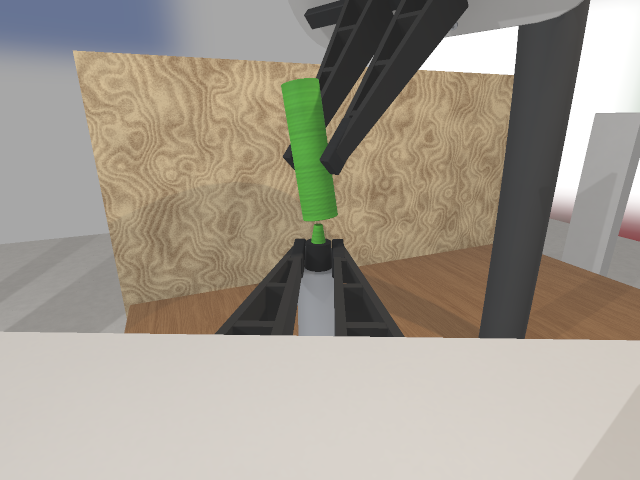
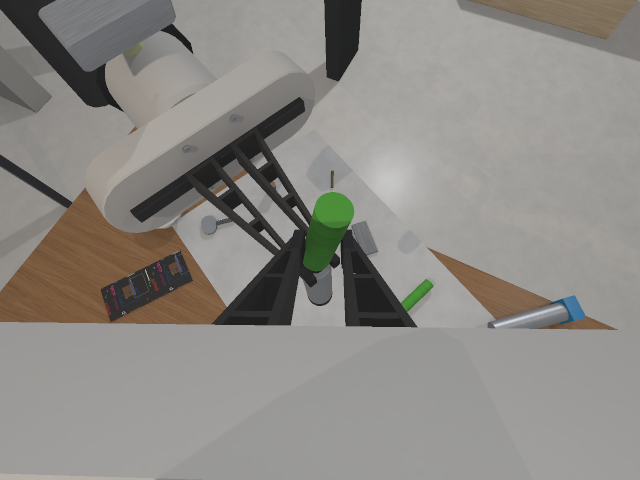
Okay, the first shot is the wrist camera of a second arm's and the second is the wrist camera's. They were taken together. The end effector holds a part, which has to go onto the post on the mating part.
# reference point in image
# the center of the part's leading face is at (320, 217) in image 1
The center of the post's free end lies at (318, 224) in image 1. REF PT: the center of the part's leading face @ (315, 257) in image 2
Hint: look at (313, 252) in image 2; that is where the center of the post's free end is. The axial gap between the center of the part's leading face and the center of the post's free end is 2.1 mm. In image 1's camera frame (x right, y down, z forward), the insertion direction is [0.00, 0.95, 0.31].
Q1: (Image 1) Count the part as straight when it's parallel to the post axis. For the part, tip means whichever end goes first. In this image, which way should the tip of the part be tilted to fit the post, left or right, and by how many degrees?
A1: Left, 8 degrees
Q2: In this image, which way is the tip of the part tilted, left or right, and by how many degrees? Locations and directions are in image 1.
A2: Right, 8 degrees
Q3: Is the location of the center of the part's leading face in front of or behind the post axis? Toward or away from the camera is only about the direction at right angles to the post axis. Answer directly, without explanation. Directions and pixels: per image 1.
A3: behind
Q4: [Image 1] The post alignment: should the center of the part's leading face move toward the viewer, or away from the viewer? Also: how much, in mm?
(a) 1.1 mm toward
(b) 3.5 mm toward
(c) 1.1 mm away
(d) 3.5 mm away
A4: b
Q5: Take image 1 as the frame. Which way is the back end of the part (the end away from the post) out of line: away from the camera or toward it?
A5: Away from the camera
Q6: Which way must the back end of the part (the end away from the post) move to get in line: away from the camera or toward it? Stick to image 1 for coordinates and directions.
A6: Toward it
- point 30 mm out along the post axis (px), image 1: (317, 152)
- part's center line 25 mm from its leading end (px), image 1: (311, 159)
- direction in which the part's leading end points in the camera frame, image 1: [0.15, 0.96, 0.22]
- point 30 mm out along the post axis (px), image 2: (309, 231)
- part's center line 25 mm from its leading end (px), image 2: (322, 239)
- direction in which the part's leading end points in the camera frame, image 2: [-0.14, 0.37, 0.92]
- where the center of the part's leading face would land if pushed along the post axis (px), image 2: (316, 258)
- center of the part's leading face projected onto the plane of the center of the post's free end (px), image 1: (320, 222)
